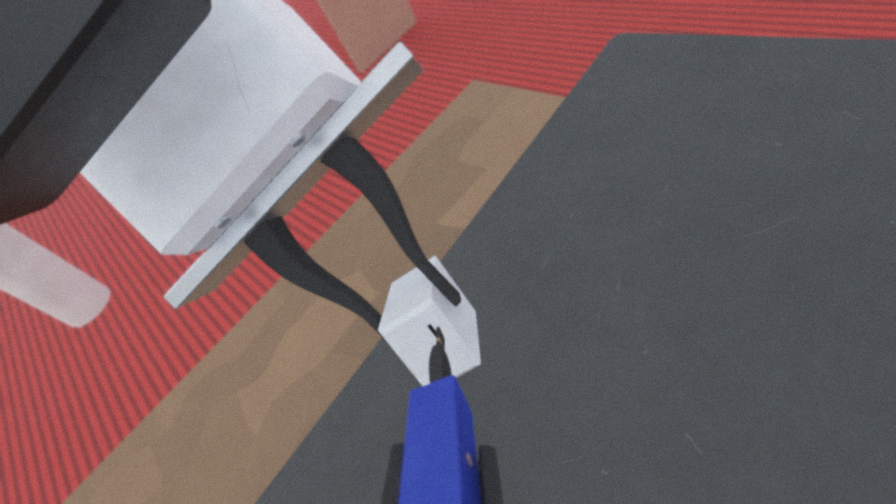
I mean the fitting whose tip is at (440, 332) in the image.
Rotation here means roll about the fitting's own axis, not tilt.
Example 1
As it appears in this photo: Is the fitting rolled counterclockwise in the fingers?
yes
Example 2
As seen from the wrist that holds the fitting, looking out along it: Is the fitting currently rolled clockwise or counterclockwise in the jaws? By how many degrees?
24 deg counterclockwise
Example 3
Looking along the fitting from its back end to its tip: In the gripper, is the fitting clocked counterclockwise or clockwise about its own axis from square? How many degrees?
24 deg counterclockwise
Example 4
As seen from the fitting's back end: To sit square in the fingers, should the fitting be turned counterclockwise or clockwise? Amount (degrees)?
24 deg clockwise
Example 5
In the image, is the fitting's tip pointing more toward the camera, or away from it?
away
